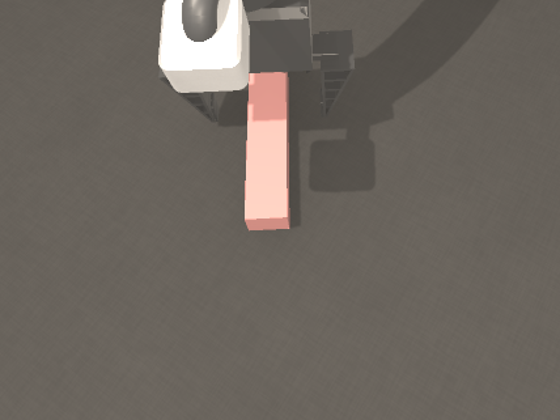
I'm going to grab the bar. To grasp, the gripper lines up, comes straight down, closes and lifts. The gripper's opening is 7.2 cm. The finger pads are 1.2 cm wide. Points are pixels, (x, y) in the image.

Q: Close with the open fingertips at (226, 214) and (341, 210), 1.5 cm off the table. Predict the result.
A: It's held firmly, and lifts cleanly.
